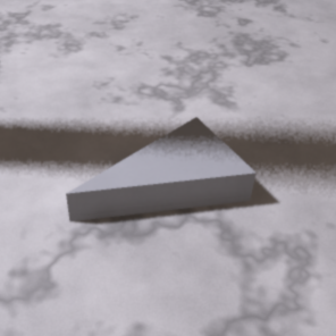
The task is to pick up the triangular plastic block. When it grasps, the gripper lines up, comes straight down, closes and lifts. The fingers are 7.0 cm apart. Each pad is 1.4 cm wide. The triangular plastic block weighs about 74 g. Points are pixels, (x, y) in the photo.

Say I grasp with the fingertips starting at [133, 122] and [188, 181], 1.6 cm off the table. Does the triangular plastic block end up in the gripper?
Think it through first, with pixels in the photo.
Way in: a finger hits the triangular plastic block at [203, 174].
Answer: No
